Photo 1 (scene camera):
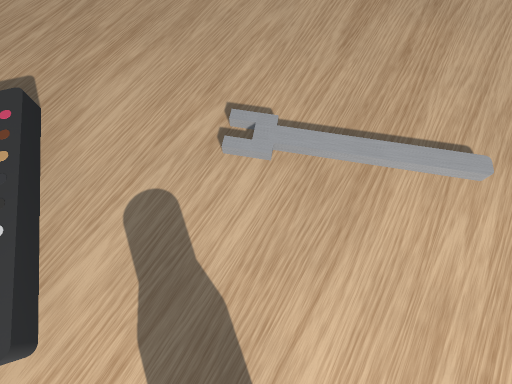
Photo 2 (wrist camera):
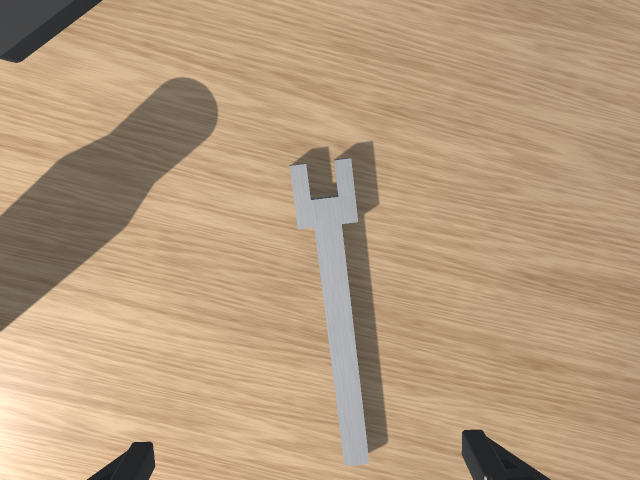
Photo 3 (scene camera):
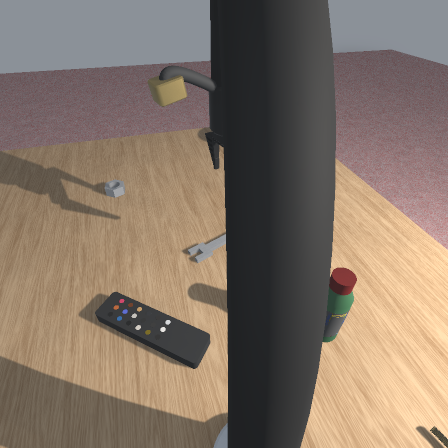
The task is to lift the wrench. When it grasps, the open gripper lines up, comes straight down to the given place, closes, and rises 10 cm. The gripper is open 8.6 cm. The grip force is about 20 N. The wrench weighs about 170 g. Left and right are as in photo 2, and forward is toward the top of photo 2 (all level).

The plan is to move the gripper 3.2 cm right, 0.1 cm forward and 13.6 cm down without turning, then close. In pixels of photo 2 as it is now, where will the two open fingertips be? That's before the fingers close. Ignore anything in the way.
(290, 302) and (450, 296)

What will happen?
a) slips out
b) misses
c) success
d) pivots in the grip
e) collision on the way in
c

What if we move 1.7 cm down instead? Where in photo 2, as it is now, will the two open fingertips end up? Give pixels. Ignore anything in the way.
(171, 422) and (446, 412)

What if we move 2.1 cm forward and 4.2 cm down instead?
(187, 329) and (431, 320)

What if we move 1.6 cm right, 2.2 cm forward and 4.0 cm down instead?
(231, 329) and (478, 320)
